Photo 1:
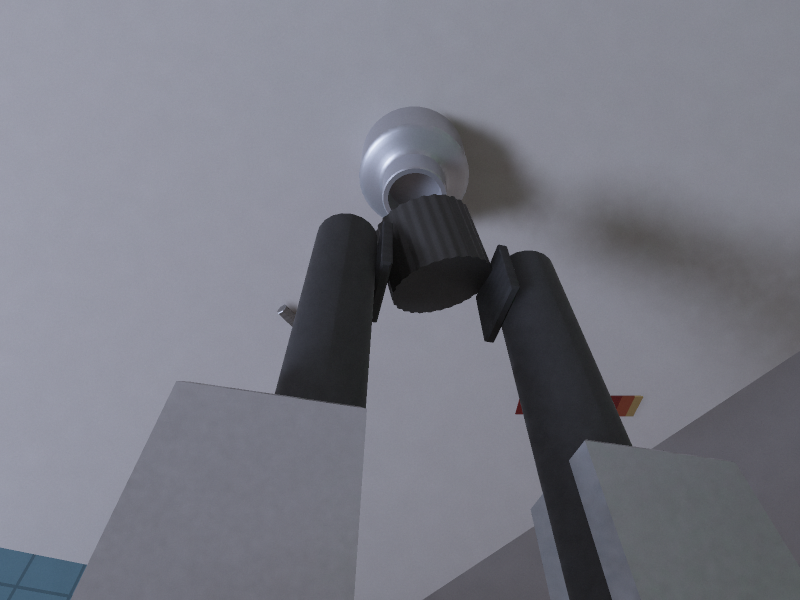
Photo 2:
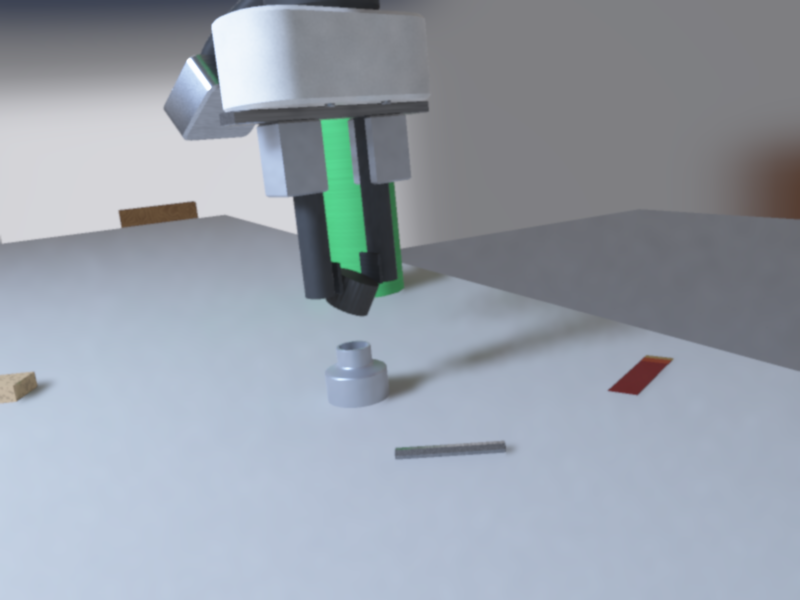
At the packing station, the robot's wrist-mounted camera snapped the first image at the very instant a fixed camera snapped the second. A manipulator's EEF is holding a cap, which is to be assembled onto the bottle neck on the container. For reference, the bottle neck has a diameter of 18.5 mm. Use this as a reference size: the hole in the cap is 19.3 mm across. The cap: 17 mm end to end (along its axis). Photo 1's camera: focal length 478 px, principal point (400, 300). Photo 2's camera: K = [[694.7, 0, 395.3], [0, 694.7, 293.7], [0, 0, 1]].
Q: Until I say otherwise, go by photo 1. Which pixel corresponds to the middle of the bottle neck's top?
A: (415, 198)
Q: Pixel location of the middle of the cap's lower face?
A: (422, 228)
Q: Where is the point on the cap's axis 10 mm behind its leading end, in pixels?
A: (433, 261)
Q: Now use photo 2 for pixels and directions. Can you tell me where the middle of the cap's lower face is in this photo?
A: (346, 306)
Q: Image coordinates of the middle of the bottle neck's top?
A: (353, 345)
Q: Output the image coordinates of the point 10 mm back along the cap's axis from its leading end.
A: (353, 289)
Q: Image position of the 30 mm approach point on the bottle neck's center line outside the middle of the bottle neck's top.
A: (346, 290)
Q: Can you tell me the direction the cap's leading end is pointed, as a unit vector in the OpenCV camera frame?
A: [-0.37, 0.90, 0.22]
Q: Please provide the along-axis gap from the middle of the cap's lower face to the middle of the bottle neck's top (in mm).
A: 20.7 mm
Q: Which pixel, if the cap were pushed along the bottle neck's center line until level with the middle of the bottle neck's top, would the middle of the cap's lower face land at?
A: (350, 344)
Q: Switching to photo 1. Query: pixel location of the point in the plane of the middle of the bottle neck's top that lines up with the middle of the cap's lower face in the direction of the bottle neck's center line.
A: (419, 190)
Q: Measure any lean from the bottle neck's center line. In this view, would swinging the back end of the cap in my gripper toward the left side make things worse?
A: No
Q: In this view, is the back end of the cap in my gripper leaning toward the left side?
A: No
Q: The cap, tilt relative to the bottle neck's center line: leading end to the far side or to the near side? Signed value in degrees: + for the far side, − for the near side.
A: -24
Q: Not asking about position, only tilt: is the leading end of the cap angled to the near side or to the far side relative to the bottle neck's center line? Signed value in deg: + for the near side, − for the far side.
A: 24
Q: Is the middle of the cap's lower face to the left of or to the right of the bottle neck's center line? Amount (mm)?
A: Right, 1.4 mm
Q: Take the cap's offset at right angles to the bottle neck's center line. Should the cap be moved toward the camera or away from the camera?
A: away from the camera
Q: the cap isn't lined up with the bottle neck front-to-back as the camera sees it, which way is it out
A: forward, toward the camera
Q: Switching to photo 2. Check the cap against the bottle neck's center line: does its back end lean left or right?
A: Right
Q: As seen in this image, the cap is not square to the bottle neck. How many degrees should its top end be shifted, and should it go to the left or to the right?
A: 27 degrees, to the left
